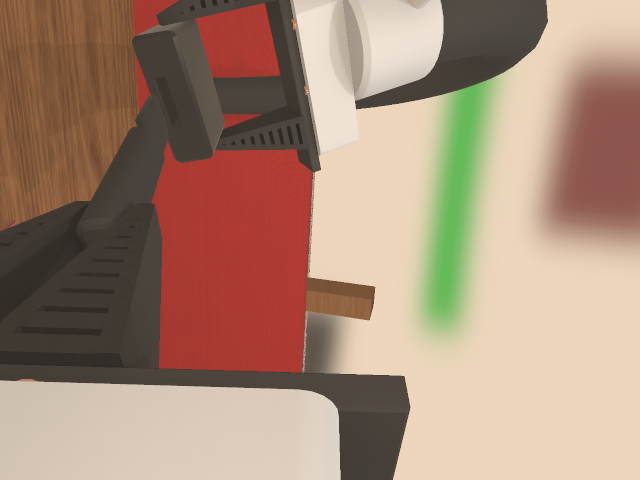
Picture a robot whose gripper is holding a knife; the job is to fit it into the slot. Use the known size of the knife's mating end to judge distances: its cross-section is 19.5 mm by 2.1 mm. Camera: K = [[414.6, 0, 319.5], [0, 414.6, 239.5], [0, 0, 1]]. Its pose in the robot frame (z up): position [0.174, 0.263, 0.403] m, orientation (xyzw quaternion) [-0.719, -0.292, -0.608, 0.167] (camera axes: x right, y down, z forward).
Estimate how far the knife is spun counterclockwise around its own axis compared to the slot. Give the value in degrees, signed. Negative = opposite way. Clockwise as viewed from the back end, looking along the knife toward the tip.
-2

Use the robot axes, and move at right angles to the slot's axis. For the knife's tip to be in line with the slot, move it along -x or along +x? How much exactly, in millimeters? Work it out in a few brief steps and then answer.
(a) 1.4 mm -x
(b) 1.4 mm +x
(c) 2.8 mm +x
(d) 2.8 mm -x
Move right ≈ 2.0 mm, along [0.11, 0.27, 0.96]
Move down in the image ≈ -1.7 mm, along [0.95, -0.31, -0.02]
x: 2.0 × 0.11 + -1.7 × 0.95 = -1.4 mm
So: a

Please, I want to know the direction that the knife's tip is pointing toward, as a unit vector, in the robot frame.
[0.25, 0.88, -0.40]

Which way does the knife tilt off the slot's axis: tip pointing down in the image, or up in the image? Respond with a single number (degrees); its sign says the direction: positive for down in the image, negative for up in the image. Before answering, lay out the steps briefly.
Tip at x=161, y=111
50 mm back along its center line: x=142, y=157
If it were straight, that would be at x=124, y=155
The difference has a component of 3.3 px down in the image
At about 2.78 px/mm, that's 3.3 / 2.78 = 1.2 mm
Its back end leans asin(1.2 / 50) = 1° that way, so its tip points up in the image
So: -1

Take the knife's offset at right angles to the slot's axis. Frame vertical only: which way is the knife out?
Toward the bottom

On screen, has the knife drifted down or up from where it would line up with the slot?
Down

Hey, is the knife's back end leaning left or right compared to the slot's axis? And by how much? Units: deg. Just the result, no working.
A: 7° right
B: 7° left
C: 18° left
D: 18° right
A

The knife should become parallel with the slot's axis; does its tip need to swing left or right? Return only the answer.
Right

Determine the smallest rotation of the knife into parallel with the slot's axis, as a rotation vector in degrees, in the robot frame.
[6, -2, -1]

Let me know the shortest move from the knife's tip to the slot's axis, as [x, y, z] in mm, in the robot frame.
[-1.4, 1.1, 2.0]

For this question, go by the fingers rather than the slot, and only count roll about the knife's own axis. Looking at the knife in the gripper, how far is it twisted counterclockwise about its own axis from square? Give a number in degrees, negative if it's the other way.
+8
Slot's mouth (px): x=168, y=103
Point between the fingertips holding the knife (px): x=120, y=220
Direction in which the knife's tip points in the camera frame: [-0.17, -0.57, 0.80]
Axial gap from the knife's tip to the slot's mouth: 6.4 mm
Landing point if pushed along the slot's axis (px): x=164, y=107
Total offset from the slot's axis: 2.7 mm
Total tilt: 7°
